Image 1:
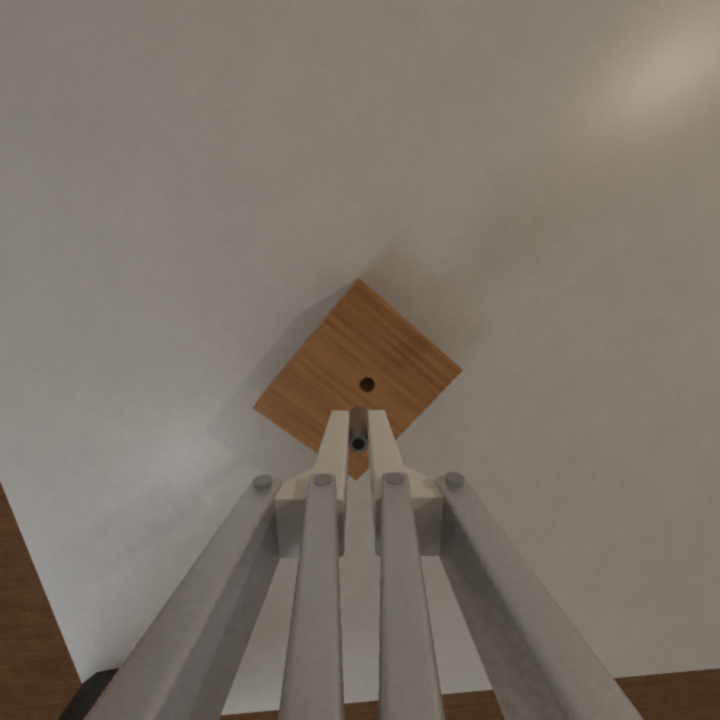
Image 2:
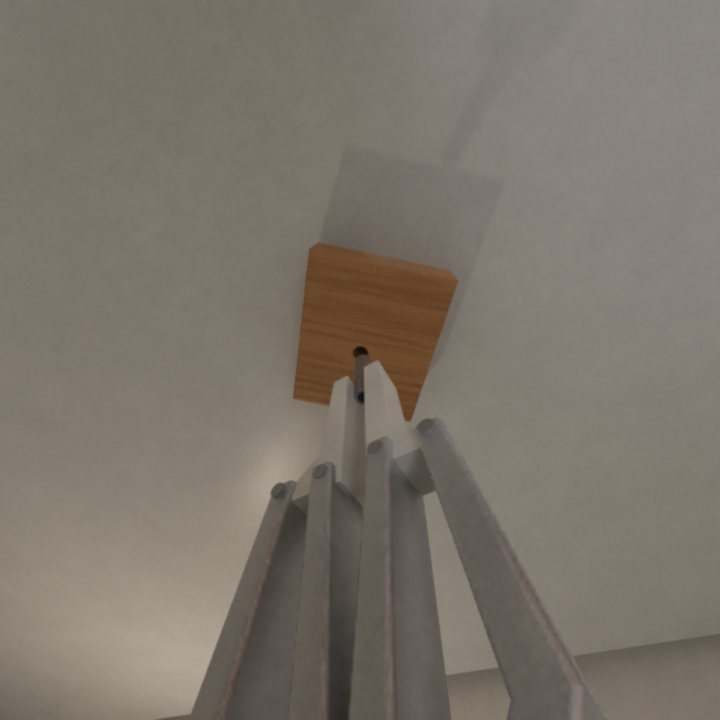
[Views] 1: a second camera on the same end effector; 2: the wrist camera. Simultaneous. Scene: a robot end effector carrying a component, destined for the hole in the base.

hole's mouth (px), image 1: (367, 385)
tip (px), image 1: (358, 413)
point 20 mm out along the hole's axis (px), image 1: (370, 399)
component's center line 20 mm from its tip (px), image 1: (358, 432)
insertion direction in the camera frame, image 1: [-0.06, -0.27, 0.96]
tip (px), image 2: (363, 361)
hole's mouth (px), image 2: (360, 354)
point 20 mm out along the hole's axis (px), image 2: (357, 371)
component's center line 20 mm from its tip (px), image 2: (363, 383)
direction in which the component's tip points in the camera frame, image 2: [0.00, -0.48, 0.88]
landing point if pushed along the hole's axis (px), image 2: (365, 341)
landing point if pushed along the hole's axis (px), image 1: (355, 394)
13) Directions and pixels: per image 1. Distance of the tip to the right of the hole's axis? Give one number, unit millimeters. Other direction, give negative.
-7.3
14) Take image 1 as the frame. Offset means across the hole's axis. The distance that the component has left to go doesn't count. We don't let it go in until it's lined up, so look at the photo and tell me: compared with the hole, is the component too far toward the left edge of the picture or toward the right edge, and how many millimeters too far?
Toward the left edge, 7.3 mm
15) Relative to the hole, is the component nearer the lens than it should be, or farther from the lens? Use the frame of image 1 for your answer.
Farther
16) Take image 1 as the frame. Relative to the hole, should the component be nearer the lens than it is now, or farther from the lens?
Nearer
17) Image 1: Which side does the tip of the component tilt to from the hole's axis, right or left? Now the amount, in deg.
2 degrees right
